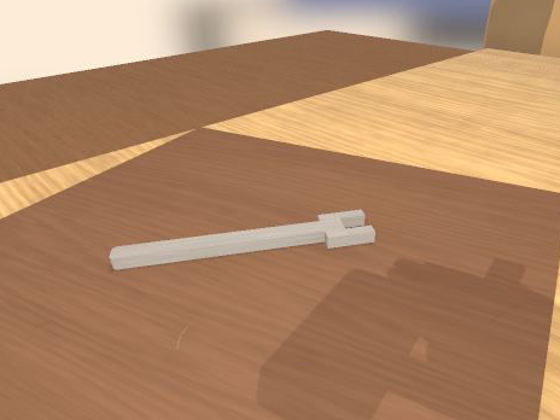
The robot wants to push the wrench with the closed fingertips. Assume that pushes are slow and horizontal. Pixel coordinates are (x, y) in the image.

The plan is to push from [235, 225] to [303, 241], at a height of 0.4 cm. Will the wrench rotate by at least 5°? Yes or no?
Yes
